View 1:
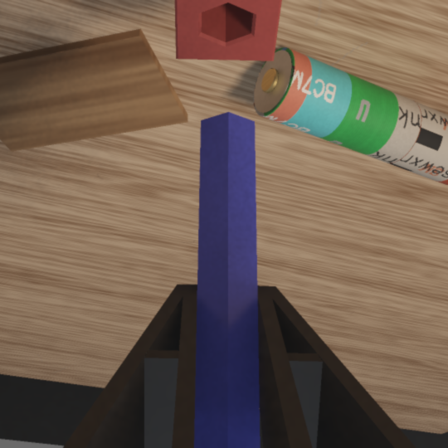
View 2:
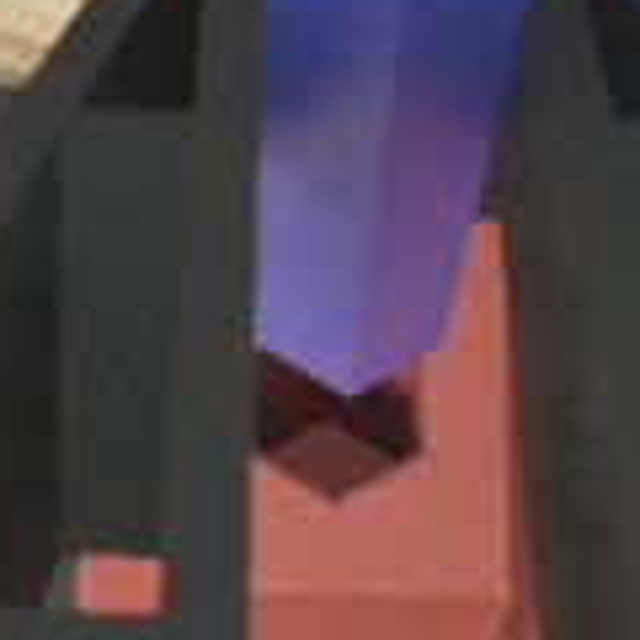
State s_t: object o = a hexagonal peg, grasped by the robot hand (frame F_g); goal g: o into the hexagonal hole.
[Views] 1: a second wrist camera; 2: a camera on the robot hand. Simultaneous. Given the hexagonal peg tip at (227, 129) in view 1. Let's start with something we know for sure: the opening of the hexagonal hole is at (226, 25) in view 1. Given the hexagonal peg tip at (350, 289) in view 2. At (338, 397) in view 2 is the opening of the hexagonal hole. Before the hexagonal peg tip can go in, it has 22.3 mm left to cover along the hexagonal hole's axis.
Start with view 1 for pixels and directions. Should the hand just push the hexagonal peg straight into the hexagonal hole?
Yes. It's lined up and straight, so guide it straight in.
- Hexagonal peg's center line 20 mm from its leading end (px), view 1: (226, 237)
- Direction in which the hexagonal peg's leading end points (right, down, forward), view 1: [0.02, -0.89, 0.46]
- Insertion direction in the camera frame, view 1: [0.02, -0.88, 0.47]
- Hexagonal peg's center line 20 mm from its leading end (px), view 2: (365, 165)
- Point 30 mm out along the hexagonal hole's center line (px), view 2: (357, 246)
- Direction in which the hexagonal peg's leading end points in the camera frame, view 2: [-0.01, 0.44, 0.90]
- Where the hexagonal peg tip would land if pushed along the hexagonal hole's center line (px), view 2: (337, 396)
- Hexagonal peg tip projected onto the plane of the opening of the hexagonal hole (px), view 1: (227, 25)
